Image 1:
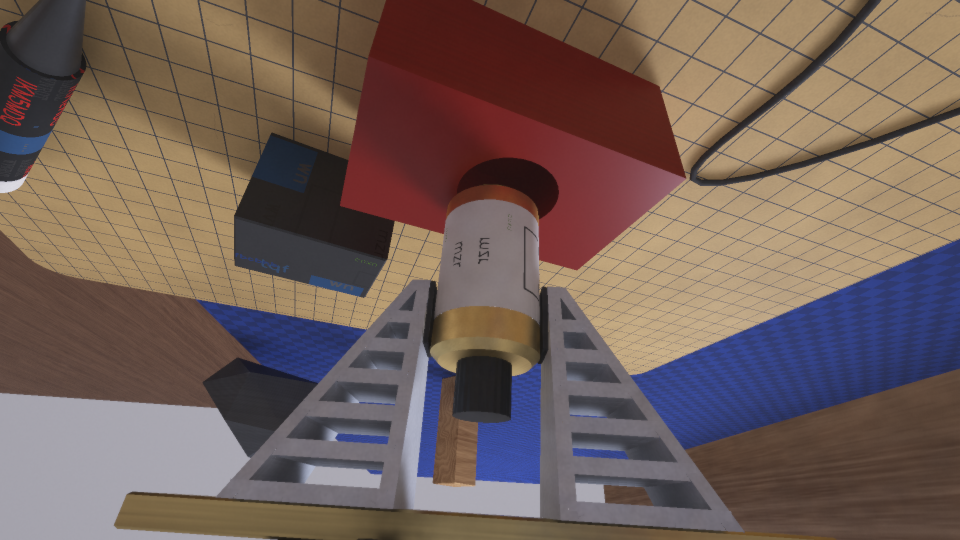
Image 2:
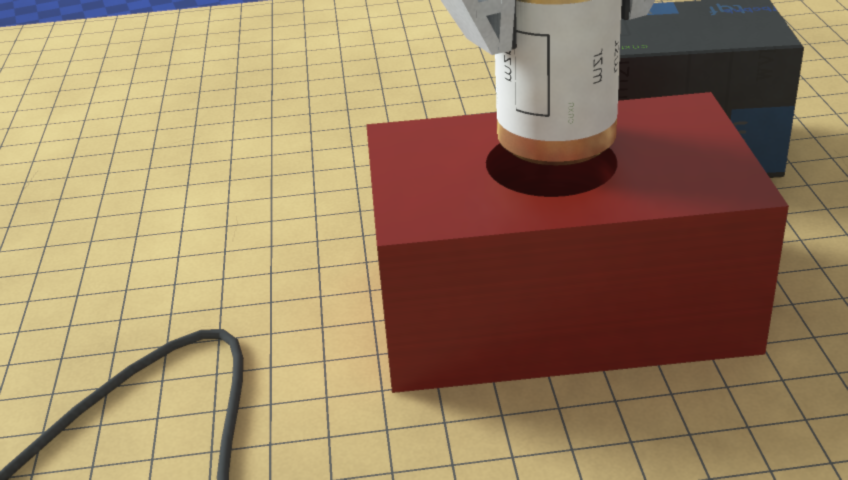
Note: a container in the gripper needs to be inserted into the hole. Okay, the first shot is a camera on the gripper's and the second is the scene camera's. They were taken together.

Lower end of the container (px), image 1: (492, 209)
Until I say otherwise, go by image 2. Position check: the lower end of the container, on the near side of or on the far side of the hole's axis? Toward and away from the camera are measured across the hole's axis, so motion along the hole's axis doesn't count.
Far side
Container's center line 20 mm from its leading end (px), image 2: (556, 57)
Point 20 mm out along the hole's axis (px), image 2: (551, 79)
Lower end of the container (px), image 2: (556, 141)
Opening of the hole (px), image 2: (551, 161)
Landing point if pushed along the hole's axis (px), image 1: (492, 204)
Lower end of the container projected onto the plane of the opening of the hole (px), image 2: (556, 149)
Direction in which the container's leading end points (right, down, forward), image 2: [0.06, 0.84, 0.53]
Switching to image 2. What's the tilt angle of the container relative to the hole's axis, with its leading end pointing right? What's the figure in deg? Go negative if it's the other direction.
0
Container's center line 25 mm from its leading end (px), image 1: (488, 286)
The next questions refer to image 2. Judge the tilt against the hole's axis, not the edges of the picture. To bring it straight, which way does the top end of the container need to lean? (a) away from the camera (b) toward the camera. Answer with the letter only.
b
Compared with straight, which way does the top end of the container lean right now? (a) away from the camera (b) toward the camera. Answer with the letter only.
a
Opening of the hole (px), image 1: (507, 195)
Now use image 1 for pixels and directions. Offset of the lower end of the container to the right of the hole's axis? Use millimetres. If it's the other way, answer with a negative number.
-4.2
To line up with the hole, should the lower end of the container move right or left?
Right
